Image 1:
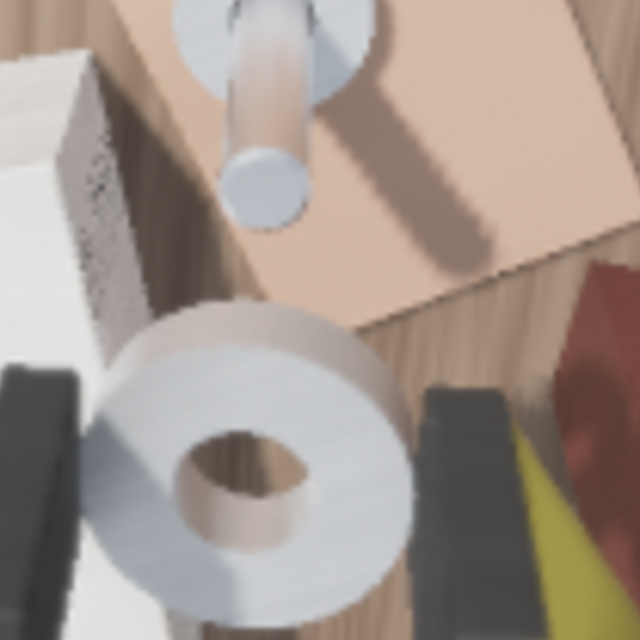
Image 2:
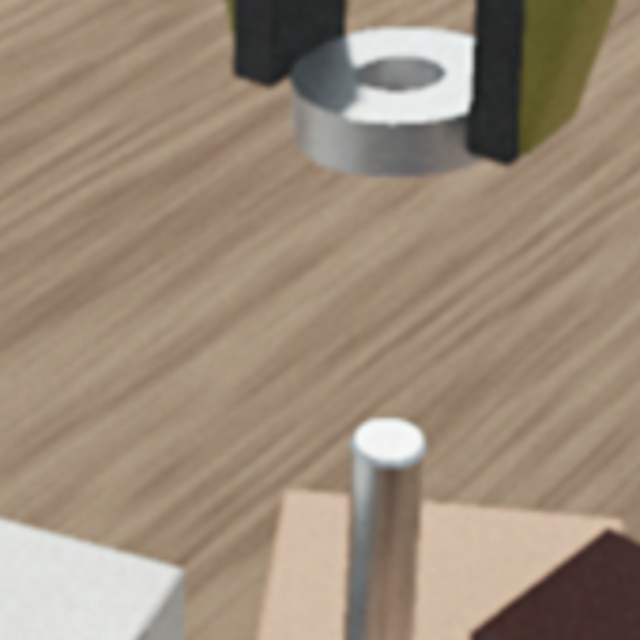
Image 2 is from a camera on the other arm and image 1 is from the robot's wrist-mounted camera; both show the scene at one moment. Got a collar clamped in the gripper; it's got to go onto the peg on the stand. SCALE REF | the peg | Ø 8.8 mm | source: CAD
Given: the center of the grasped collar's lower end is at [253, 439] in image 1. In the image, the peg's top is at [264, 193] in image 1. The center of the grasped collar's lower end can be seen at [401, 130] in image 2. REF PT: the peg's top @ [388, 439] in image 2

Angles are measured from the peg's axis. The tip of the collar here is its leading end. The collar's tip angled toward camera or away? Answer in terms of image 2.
toward
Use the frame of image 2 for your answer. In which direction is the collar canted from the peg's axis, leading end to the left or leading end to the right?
right
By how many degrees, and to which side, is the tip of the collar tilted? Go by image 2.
4° to the right
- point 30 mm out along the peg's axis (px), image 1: [257, 355]
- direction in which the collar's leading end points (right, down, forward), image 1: [0.12, -0.46, 0.88]
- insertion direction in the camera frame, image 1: [0.04, -0.46, 0.89]
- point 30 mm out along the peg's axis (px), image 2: [400, 215]
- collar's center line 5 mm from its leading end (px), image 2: [400, 89]
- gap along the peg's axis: 40.9 mm
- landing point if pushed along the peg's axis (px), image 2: [385, 442]
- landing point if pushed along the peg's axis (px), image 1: [264, 200]
